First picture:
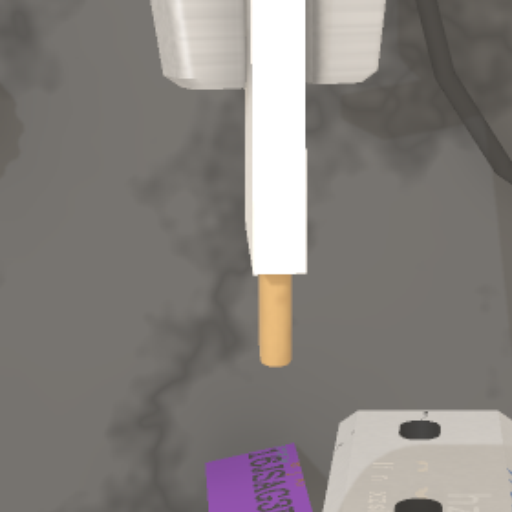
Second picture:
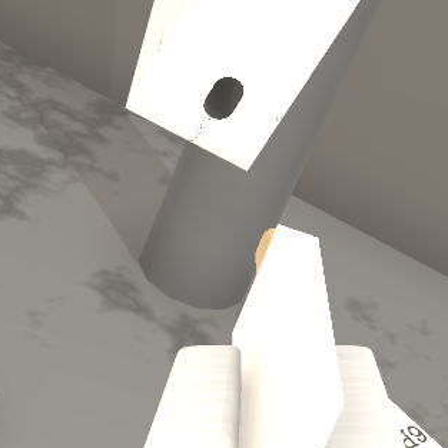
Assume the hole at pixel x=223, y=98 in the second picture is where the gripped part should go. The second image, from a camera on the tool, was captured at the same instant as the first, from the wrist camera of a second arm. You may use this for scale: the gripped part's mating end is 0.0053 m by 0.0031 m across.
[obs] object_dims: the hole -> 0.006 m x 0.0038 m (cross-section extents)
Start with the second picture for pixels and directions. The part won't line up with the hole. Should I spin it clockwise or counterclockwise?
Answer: Spin it 9° clockwise.
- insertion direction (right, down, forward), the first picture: [0.00, 0.97, 0.24]
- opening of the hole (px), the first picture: (419, 430)
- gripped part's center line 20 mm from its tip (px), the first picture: (274, 162)

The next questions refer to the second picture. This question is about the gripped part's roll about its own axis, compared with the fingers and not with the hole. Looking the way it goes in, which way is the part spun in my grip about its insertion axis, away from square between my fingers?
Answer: Clockwise

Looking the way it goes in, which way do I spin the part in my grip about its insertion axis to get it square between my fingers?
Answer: Counterclockwise
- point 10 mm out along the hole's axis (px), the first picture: (419, 324)
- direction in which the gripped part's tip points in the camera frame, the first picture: [-0.03, 0.93, 0.37]

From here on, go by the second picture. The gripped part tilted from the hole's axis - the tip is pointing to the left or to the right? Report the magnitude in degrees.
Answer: left, 2°

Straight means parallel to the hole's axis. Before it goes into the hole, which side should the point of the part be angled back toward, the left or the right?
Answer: It should be angled back toward the right.
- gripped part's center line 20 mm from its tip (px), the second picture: (277, 320)
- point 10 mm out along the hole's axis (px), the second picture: (220, 134)
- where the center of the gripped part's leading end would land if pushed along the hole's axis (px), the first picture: (276, 389)

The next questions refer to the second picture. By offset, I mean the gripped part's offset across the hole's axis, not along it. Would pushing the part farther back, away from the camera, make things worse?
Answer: Yes

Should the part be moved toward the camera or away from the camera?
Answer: toward the camera
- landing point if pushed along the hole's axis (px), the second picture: (270, 232)
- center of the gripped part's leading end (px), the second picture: (270, 246)
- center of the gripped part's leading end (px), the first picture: (275, 356)

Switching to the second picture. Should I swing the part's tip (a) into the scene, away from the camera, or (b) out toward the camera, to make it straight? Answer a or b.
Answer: b

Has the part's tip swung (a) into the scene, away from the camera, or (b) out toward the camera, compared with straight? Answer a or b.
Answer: a

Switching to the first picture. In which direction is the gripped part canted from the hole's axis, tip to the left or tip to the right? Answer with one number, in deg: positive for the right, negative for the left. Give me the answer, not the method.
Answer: -1

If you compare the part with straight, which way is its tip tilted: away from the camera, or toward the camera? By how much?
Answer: Away from the camera, 8 degrees

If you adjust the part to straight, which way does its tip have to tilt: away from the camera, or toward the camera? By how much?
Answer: Toward the camera, 8 degrees
